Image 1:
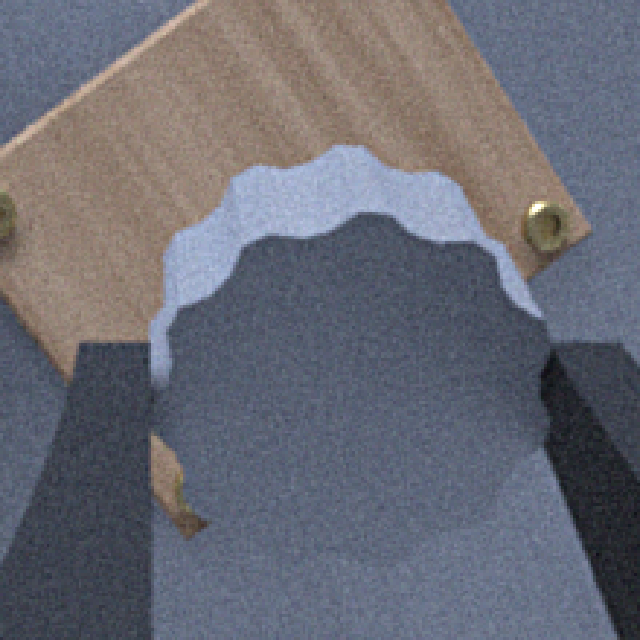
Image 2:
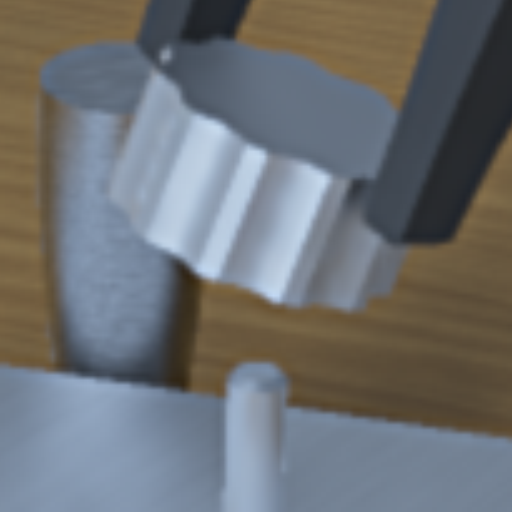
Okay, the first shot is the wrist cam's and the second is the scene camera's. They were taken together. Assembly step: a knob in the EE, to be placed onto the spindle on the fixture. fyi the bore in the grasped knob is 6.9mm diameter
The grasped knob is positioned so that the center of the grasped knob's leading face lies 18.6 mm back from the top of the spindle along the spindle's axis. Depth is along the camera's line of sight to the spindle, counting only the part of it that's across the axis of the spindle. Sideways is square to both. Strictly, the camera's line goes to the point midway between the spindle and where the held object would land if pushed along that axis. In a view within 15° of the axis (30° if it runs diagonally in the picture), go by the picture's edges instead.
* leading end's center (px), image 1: (331, 320)
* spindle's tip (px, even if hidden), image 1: (295, 326)
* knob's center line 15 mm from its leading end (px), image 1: (351, 399)
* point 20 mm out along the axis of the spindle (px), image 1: (355, 360)
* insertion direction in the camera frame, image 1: [-0.17, -0.18, 0.97]
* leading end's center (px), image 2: (249, 234)
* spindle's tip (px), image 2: (258, 371)
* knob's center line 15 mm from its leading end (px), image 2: (298, 113)
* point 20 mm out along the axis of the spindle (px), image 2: (263, 208)
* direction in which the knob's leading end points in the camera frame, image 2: [-0.31, 0.88, 0.35]
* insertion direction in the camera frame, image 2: [0.01, 0.92, 0.40]
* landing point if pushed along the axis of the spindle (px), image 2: (244, 386)
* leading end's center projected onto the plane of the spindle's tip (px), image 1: (278, 293)
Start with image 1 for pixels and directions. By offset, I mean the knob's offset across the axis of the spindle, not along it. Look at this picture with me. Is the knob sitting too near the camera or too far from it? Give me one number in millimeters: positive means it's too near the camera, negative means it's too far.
+3.3 mm
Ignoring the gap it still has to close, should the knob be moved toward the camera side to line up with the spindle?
No
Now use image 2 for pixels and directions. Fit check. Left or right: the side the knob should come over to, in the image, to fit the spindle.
Right
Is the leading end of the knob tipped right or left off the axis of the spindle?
left
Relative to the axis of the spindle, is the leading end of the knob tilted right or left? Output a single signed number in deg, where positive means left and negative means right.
19
